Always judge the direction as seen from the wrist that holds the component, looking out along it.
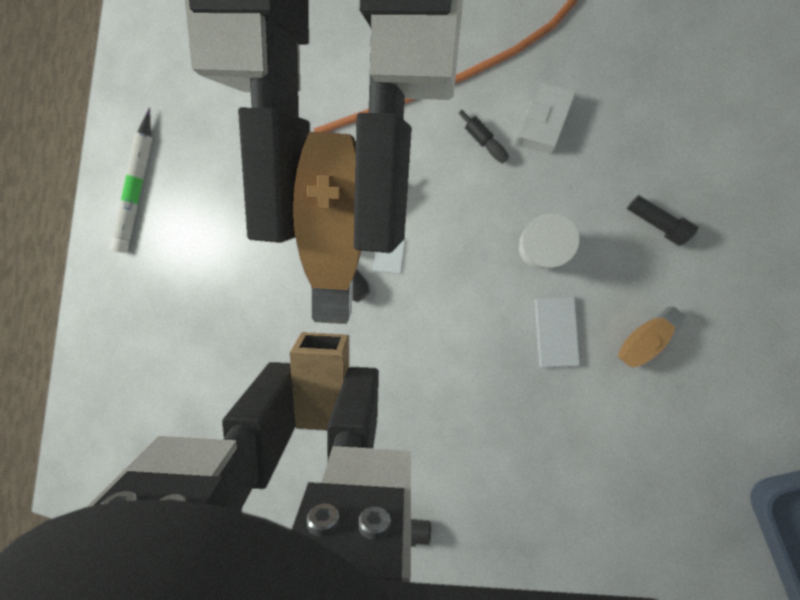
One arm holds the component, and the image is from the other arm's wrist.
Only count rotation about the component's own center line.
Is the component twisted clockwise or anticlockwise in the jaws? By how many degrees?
anticlockwise, 9°
